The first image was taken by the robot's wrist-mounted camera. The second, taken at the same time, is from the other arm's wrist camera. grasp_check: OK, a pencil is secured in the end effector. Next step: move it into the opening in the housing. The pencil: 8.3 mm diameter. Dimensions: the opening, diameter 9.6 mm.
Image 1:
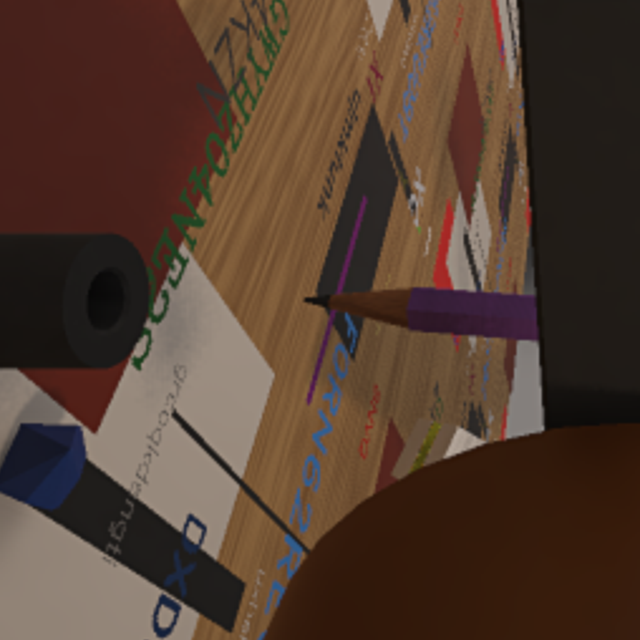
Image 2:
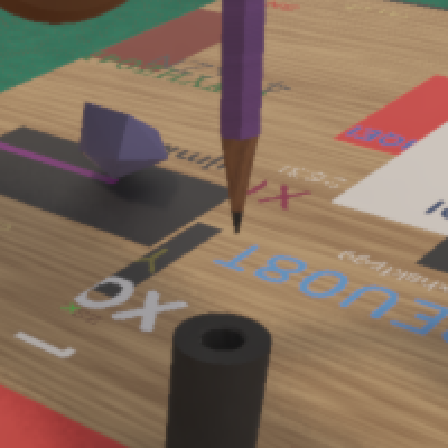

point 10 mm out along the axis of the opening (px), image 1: (171, 300)
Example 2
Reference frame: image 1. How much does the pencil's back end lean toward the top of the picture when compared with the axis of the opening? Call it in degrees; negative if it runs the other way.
-4
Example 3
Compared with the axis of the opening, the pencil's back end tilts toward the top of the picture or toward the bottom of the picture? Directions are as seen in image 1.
down
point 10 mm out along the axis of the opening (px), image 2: (226, 297)
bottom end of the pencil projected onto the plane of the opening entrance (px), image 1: (138, 299)
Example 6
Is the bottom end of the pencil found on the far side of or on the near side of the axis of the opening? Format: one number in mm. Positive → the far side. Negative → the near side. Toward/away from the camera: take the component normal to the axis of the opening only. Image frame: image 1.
8
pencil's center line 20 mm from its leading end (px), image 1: (419, 308)
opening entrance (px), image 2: (222, 337)
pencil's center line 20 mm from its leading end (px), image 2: (239, 129)
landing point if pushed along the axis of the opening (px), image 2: (222, 356)
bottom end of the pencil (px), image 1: (305, 299)
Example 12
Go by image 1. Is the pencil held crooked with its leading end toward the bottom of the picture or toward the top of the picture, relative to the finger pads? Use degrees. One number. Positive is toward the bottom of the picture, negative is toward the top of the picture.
-1
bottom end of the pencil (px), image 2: (236, 233)
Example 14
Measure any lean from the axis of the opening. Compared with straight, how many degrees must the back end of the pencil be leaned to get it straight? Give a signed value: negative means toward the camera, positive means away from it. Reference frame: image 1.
+5°
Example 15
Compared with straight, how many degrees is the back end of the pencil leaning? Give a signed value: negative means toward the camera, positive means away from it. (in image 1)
-5°
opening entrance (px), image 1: (109, 300)
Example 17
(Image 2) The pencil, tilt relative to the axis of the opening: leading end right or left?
right
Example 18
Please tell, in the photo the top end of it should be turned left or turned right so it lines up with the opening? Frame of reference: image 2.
right
